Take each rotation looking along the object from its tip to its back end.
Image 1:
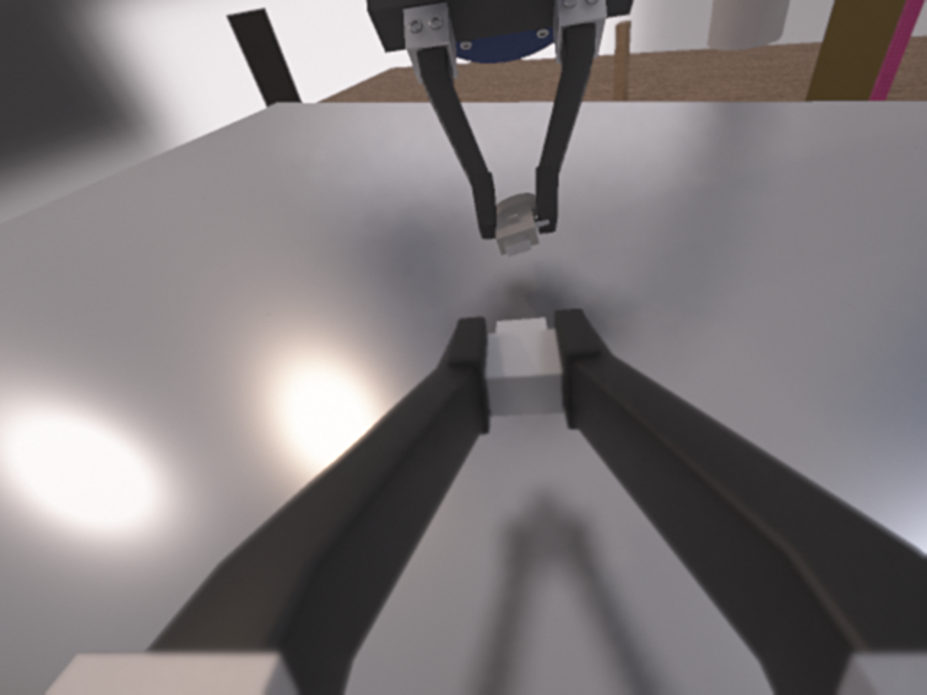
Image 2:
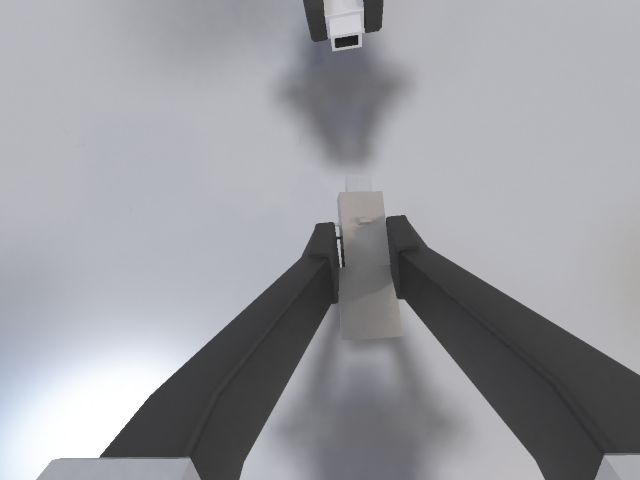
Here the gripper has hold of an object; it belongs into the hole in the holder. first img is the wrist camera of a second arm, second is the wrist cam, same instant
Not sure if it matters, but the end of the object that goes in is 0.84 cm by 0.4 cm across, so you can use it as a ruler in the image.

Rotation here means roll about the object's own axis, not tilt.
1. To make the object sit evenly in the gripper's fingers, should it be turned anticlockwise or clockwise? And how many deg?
clockwise, 13°
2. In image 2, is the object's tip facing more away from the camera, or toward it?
away
